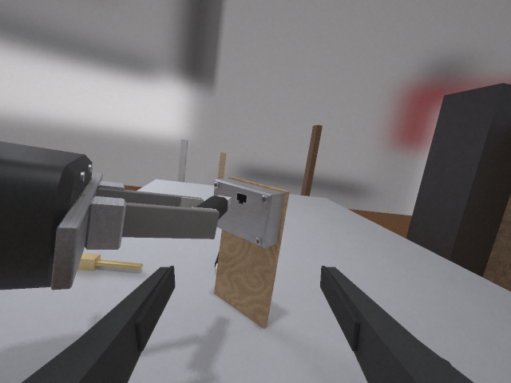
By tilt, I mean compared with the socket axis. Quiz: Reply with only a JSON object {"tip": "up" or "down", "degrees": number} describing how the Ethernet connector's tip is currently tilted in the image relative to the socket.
{"tip": "up", "degrees": 13}
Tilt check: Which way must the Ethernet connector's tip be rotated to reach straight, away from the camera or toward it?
The tip must be rotated 24° toward the camera.
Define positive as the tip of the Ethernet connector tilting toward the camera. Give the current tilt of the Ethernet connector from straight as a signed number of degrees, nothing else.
-24
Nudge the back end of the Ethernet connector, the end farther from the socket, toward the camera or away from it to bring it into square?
Away from it
